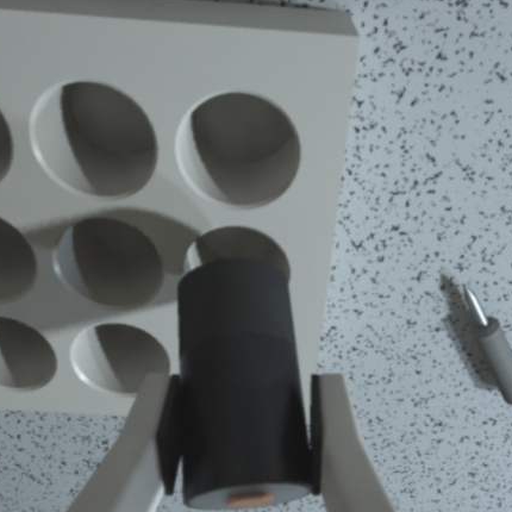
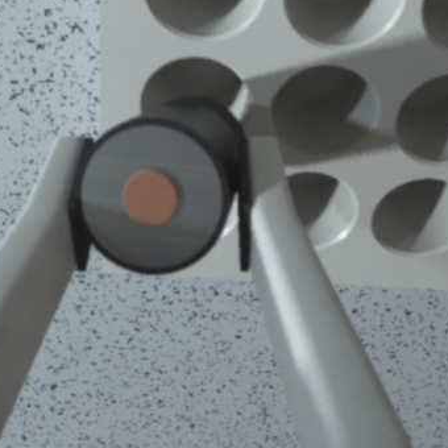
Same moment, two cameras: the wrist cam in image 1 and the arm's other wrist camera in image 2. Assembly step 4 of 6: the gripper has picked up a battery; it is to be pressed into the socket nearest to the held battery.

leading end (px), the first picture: [233, 287]
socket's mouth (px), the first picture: [235, 273]
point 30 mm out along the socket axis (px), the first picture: [227, 329]
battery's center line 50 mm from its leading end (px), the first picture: [246, 454]
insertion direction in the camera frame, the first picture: [0.00, -0.57, 0.82]
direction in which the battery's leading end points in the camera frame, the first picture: [-0.11, -0.87, 0.47]
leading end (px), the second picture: [192, 150]
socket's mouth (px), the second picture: [196, 106]
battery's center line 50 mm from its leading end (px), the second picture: [161, 185]
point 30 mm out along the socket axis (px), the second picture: [194, 163]
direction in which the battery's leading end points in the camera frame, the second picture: [0.11, -0.02, 0.99]
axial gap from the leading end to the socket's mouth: 16.3 mm
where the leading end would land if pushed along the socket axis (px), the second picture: [194, 120]
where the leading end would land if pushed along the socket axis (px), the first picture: [237, 259]

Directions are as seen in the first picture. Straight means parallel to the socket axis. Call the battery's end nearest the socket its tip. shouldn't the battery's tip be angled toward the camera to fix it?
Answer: no

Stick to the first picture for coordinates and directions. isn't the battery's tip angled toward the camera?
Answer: yes

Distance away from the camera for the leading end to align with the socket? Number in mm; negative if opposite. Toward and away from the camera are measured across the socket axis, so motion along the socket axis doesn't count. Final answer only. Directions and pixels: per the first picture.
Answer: +5.5

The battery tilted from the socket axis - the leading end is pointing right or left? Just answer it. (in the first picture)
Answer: left

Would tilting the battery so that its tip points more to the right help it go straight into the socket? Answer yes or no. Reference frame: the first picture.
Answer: yes

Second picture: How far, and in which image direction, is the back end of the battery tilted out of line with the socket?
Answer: 8° to the left

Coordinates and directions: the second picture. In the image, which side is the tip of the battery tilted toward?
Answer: Right

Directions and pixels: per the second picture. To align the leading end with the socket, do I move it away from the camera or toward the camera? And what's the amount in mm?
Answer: toward, 5.5 mm

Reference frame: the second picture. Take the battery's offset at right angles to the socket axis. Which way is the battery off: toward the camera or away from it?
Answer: Away from the camera, 5.5 mm.
